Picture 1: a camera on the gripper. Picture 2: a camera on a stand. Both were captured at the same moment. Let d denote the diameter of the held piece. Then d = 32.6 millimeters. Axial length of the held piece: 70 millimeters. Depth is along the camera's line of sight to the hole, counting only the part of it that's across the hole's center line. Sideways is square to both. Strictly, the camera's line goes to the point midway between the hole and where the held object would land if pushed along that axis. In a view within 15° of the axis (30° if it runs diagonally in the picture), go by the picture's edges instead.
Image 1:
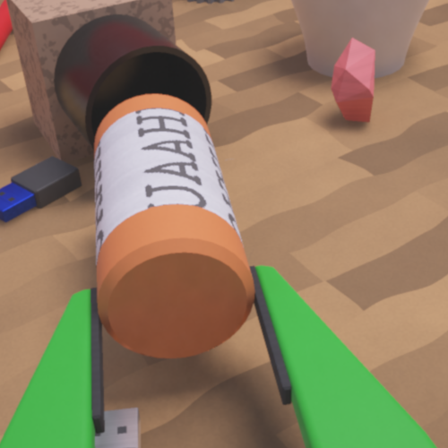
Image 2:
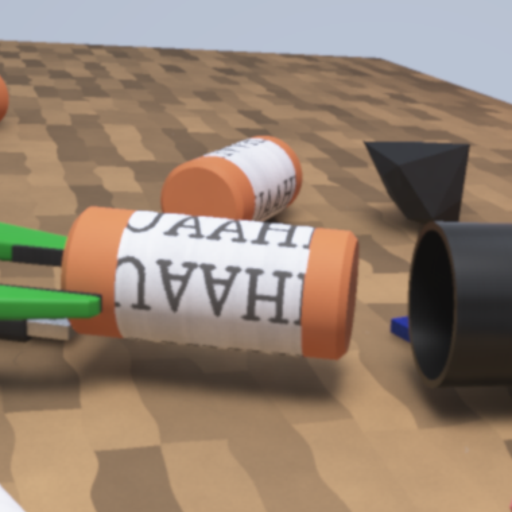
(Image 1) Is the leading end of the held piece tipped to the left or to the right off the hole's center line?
right
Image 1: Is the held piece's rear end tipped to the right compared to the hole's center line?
no
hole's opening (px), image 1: (150,112)
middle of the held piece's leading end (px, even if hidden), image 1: (152,144)
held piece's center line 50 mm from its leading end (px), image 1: (169,250)
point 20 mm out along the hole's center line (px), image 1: (177,139)
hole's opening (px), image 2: (430,304)
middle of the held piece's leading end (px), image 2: (352,296)
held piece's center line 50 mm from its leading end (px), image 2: (157,277)
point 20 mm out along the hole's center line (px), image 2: (352,304)
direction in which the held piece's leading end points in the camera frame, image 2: [0.99, 0.10, -0.05]
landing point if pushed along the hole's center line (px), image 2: (422,296)
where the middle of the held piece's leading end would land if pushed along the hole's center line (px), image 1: (129,119)
